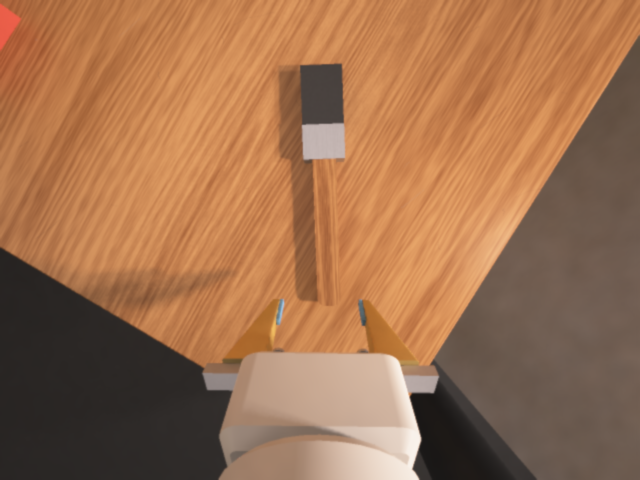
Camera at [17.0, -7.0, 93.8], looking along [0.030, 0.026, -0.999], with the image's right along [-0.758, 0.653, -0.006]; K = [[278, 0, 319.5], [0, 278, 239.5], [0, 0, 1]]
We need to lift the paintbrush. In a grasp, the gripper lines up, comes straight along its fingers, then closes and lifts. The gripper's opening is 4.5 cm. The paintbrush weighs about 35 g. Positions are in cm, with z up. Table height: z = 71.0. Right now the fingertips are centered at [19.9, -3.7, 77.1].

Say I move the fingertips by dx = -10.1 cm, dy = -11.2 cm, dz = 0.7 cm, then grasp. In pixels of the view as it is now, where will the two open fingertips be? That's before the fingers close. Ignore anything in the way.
[287, 37] and [367, 38]

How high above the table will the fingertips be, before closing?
6.8 cm

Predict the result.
The fingers miss it, and close on air.

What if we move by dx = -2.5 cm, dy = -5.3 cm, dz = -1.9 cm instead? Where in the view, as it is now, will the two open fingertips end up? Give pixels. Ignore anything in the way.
[264, 209] and [331, 209]

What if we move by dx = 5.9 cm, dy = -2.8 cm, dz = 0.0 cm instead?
[181, 329] and [255, 329]
